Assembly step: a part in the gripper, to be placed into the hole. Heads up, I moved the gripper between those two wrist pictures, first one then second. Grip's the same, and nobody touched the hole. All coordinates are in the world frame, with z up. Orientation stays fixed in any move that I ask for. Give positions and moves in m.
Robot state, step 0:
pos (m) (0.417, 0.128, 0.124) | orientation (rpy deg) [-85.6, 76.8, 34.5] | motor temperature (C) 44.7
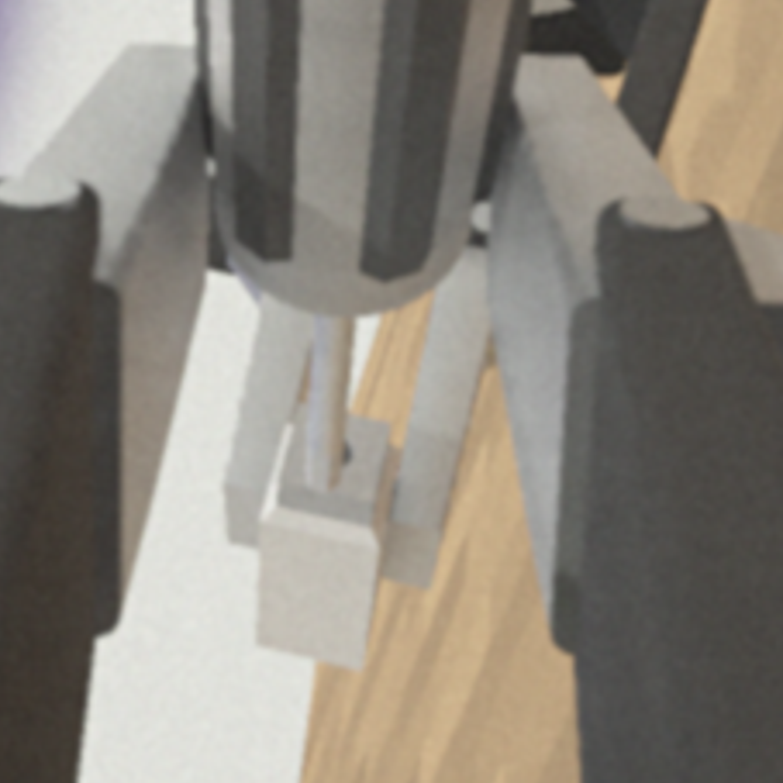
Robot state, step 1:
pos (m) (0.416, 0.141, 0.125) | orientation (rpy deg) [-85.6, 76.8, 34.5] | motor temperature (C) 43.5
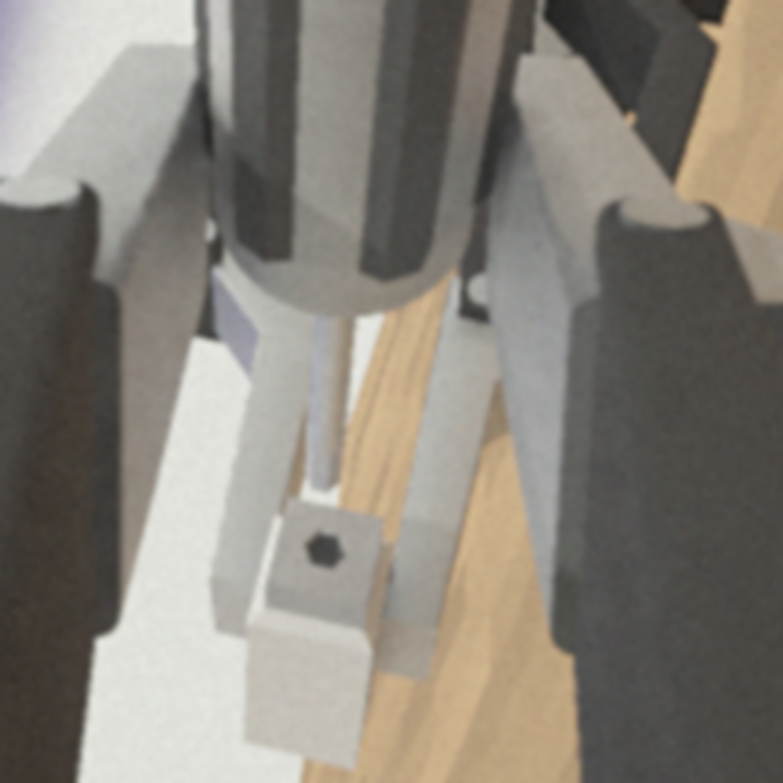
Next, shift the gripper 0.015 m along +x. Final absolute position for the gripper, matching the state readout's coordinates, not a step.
(0.431, 0.141, 0.125)
